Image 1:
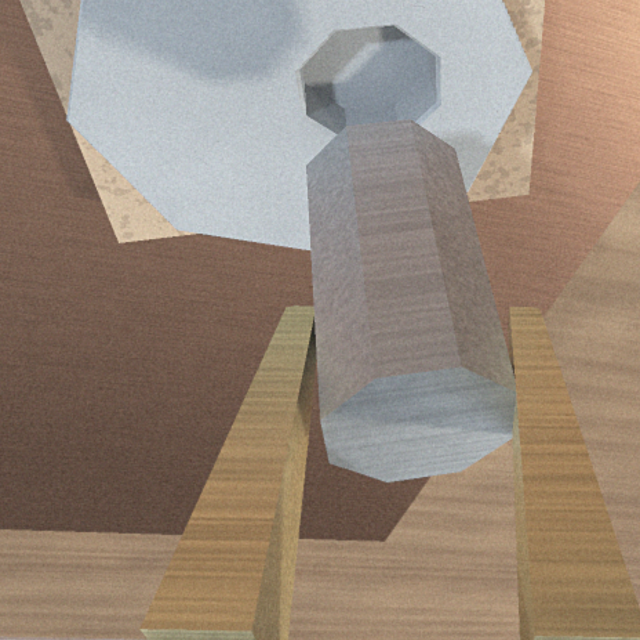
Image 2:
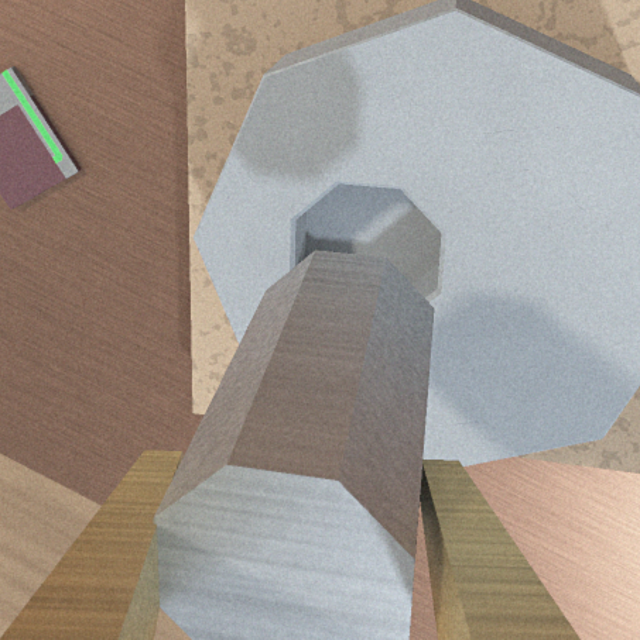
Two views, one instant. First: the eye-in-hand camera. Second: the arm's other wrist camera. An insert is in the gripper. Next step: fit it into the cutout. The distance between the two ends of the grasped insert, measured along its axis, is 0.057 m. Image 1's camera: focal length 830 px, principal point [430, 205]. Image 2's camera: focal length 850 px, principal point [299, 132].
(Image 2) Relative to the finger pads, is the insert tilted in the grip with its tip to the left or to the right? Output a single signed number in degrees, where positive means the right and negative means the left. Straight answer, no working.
10
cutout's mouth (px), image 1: [370, 88]
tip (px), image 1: [383, 180]
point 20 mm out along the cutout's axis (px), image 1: [379, 144]
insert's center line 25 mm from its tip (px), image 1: [397, 273]
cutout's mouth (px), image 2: [365, 256]
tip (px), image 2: [347, 330]
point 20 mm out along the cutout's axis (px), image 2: [353, 300]
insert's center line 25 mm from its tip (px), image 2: [324, 415]
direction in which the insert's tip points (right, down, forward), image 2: [0.19, -0.28, 0.94]
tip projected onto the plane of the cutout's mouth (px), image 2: [367, 256]
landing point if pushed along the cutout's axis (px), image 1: [368, 89]
